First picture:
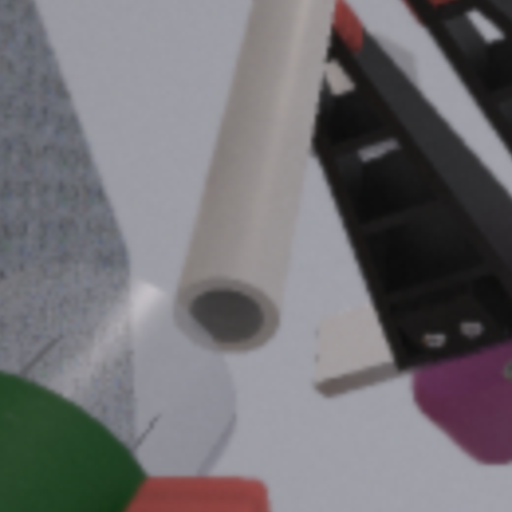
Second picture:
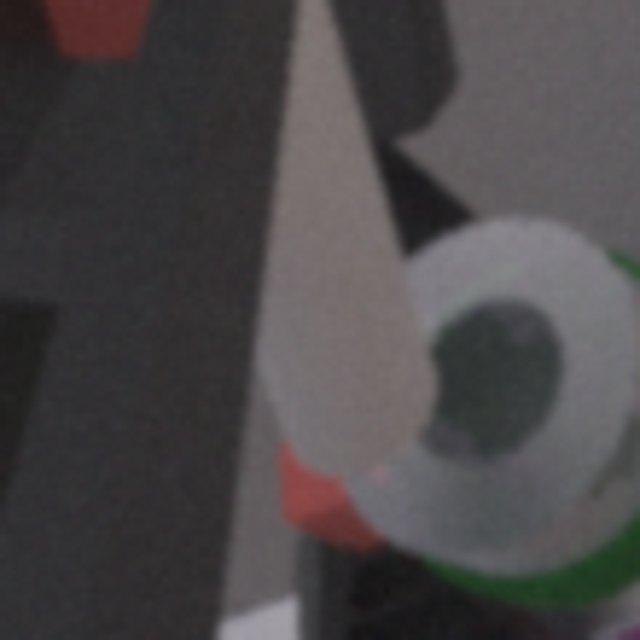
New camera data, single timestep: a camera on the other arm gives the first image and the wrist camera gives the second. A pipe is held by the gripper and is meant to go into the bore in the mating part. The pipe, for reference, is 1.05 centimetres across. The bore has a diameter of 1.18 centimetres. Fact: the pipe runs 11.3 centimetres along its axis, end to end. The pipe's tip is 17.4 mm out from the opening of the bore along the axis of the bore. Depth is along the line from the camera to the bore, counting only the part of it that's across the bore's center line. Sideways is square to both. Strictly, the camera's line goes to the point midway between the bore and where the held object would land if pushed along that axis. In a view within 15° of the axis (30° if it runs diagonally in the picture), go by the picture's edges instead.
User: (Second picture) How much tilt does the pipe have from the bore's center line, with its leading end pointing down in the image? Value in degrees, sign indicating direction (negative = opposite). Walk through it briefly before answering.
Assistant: Leading end at (362, 403)
30 mm back along its center line: (293, 204)
If it were straight, that would be at (211, 334)
The difference has a component of 154.8 px up in the image
At about 18.24 px/mm, that's 154.8 / 18.24 = 8.5 mm
Its tail end leans asin(8.5 / 30) = 16° that way, so its leading end points down in the image
Answer: +16
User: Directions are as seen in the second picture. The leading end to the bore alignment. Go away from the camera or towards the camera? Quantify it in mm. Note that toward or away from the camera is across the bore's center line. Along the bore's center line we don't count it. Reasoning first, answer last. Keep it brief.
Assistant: The second picture: leading end at (362, 403), bore at (487, 380)
The first picture: leading end at (226, 316), bore at (101, 384)
Let g be the gap along the axis, d the offset away from the second picture's camera, and s the offset downward in the second picture
s ≈ 5.1 mm
In the second picture it looks 7.2 mm out along the axis: 0.32 g + 0.95 d - 0.04 s = 7.2
In the first picture it looks 12.5 mm out along the axis: 0.66 g + 0.74 d - 0.09 s = 12.5
Solving: g = 17.5 mm, d = 1.9 mm
Answer: Towards, 1.9 mm
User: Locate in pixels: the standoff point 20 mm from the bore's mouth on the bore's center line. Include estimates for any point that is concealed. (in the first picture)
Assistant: (186, 281)
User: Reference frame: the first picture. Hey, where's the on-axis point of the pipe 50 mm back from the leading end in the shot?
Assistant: (283, 54)
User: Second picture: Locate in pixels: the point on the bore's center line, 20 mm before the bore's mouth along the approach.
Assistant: (414, 339)
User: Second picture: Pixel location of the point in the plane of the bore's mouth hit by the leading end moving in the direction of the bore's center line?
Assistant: (430, 434)
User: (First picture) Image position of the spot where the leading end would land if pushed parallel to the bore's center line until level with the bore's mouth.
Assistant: (157, 409)
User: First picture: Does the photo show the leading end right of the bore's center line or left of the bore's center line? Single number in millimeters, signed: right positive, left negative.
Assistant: +5.3
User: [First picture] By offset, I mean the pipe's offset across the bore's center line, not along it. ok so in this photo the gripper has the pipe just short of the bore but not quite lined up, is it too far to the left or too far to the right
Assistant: too far to the right
